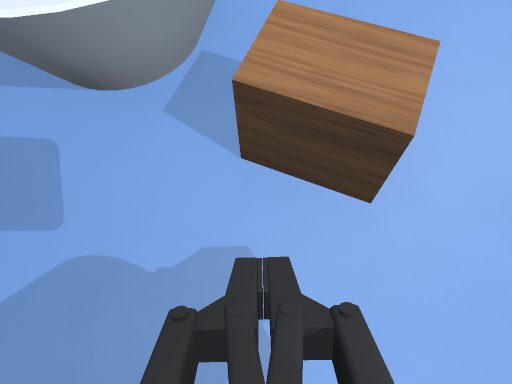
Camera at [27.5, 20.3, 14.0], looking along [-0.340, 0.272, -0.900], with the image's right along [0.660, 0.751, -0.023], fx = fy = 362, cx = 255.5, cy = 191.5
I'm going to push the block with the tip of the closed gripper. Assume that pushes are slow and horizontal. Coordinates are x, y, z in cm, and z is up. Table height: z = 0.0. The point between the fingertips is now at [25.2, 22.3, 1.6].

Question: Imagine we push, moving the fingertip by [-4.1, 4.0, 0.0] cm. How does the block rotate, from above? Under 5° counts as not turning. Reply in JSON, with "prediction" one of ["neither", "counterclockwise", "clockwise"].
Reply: {"prediction": "clockwise"}
